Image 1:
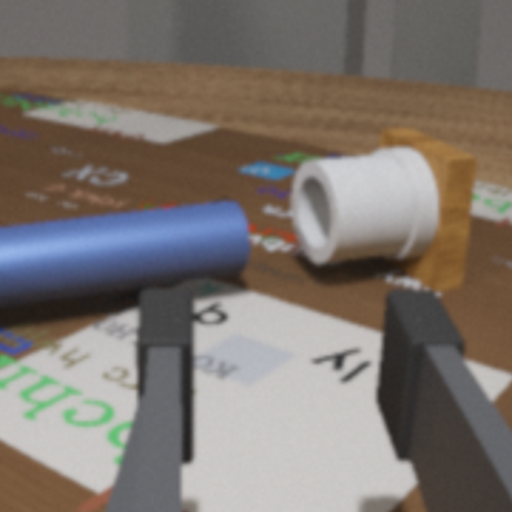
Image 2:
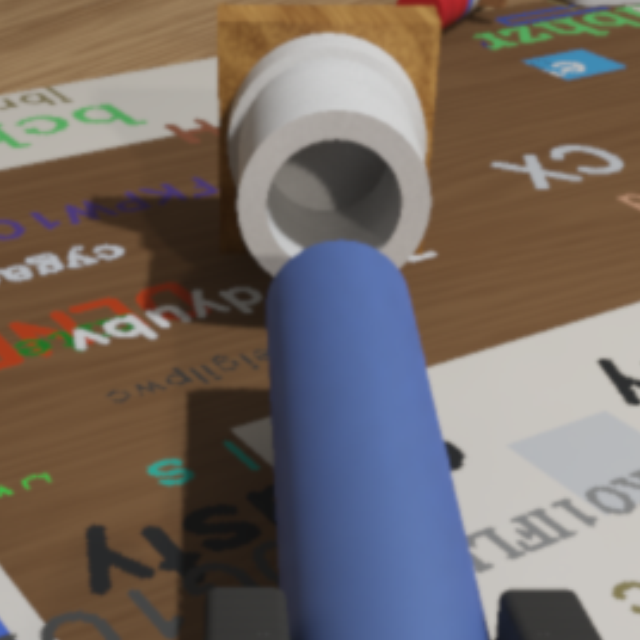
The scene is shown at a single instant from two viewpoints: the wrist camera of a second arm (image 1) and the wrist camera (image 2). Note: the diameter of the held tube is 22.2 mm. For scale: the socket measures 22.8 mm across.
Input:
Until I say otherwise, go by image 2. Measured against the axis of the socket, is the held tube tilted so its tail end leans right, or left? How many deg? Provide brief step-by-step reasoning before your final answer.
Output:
Tip at (337, 308)
50 mm back along its center line: (362, 486)
If it were straight, that would be at (357, 485)
The difference has a component of 5.8 px right
At about 7.96 px/mm, that's 5.8 / 7.96 = 0.7 mm
Its tail end leans asin(0.7 / 50) = 1° that way, so its tip points left
Answer: Right, 1 degree
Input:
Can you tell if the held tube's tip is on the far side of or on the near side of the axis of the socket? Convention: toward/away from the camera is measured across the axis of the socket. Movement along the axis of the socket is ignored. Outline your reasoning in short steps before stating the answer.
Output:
Image 2: tip at (337, 308), socket at (334, 206)
Image 1: tip at (235, 237), socket at (314, 212)
Let g be the gap along the axis, d the offset away from image 2's camera, and s the offset to the right in image 2
s ≈ -1.3 mm
In image 2 it looks 15.2 mm out along the axis: 0.38 g + 0.93 d + 0.01 s = 15.2
In image 1 it looks 24.9 mm out along the axis: 0.9 g + 0.1 d - 0.44 s = 24.9
Solving: g = 26.4 mm, d = 5.6 mm
Answer: Far side
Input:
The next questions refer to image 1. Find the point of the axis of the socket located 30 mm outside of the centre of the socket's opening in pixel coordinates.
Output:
(225, 221)
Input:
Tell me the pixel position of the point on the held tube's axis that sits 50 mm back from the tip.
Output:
(75, 257)
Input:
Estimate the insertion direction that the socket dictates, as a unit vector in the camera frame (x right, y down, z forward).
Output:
[0.93, -0.13, 0.33]
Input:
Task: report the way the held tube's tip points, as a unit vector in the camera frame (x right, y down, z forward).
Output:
[0.93, -0.13, 0.35]
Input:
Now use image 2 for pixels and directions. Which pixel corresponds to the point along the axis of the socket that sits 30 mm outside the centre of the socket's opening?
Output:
(343, 283)
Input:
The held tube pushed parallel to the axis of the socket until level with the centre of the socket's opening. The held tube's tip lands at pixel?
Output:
(329, 238)
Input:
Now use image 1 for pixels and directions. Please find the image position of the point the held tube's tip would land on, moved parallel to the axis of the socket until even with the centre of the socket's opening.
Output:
(312, 228)
